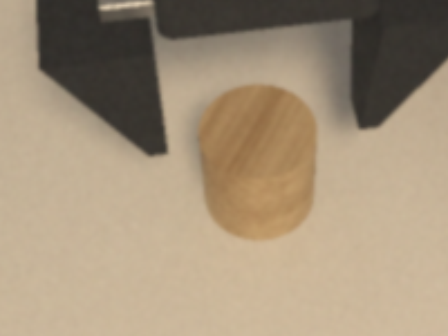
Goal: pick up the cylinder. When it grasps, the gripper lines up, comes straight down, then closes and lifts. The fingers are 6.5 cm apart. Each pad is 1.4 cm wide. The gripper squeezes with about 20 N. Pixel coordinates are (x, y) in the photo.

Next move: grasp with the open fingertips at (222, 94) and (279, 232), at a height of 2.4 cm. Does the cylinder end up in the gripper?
Yes.
